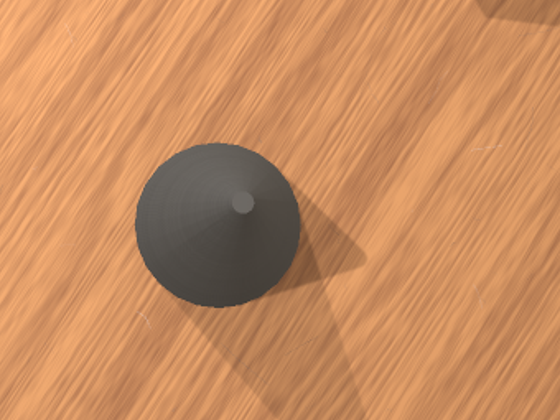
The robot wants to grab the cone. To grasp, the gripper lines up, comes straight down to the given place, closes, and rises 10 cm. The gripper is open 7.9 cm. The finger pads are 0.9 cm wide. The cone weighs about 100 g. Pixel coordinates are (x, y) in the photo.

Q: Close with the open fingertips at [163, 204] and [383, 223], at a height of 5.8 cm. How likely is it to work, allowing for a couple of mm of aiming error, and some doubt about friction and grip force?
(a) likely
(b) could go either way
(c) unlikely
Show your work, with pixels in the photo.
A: Way in: clear.
The fingers overlap it by 2.2 cm from their tips.
Width at the pads: 2.3 cm
Once gripped, the pads press on it about 20° from head-on.
Weight: about 100 g
Center of mass: [223, 219], 0.1 cm horizontally from the middle of where it's gripped
The pads can hold that.
Answer: a
